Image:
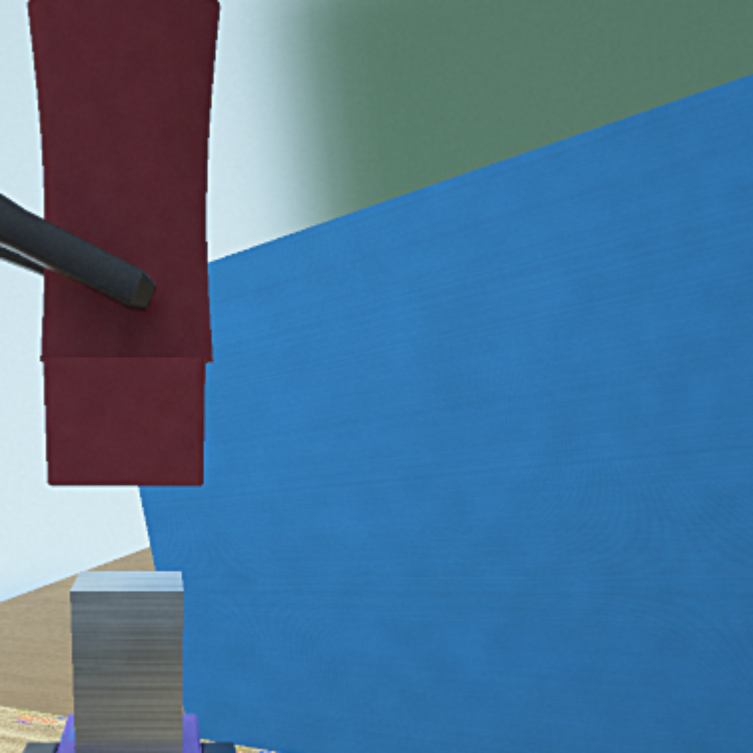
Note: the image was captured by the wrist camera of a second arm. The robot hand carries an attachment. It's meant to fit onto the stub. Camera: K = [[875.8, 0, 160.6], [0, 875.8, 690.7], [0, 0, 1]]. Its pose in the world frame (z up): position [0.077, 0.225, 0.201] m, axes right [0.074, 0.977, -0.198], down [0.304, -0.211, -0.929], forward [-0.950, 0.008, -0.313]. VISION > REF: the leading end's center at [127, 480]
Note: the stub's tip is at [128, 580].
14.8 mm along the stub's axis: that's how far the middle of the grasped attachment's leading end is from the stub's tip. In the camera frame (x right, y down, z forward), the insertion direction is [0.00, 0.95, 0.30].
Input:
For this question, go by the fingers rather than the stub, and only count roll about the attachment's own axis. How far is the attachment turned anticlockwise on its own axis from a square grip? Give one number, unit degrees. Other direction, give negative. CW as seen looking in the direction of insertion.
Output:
0.0
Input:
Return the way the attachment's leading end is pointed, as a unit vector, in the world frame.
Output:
[0.00, -0.20, -0.98]
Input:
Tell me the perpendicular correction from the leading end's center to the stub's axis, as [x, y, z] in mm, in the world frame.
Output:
[0.0, 0.0, 0.0]
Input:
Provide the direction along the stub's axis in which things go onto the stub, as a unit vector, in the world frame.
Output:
[0.00, -0.20, -0.98]
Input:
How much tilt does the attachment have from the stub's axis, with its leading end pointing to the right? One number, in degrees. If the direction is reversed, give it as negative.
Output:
-0.2
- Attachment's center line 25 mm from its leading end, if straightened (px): [125, 295]
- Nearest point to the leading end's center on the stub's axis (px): [127, 480]
